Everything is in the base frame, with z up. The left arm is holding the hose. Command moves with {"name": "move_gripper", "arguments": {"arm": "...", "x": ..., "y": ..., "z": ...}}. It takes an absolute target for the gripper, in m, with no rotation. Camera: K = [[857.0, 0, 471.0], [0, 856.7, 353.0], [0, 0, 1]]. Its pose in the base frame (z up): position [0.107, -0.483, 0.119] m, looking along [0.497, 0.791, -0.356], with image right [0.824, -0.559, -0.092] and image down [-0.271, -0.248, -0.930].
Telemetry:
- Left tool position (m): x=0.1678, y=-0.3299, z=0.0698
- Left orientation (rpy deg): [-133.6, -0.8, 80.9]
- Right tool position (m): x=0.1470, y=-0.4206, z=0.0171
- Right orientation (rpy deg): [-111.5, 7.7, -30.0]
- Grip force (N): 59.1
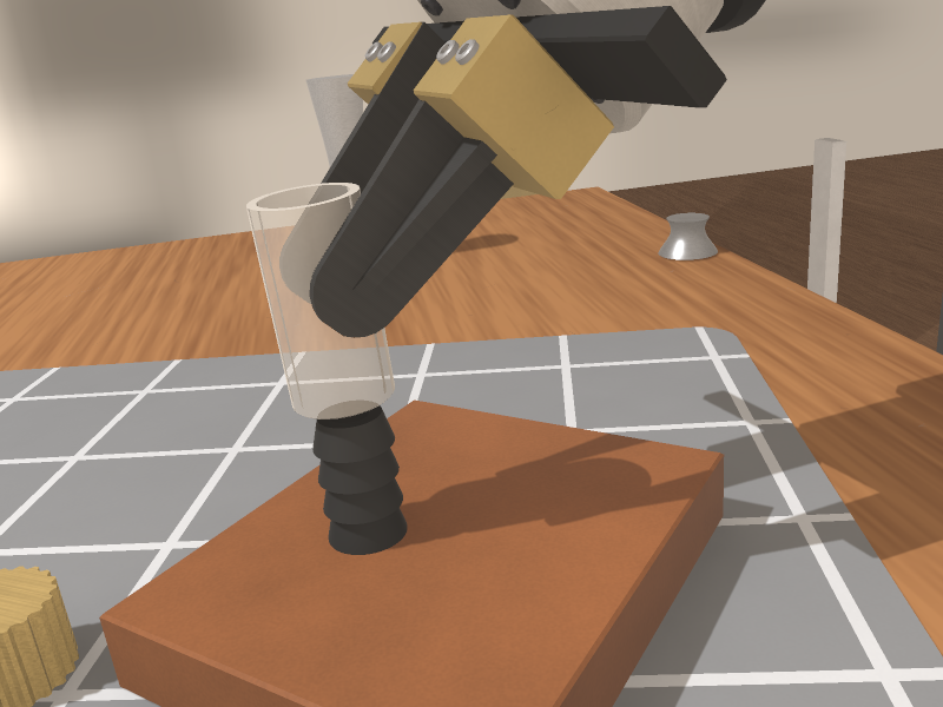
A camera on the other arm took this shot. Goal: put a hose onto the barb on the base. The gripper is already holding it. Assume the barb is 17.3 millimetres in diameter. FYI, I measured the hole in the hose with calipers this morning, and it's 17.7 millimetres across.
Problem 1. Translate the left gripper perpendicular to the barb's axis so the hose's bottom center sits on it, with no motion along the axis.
{"name": "move_gripper", "arguments": {"arm": "left", "x": 0.1675, "y": -0.3319, "z": 0.0698}}
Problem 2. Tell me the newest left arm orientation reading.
[-133.6, -0.8, 80.9]
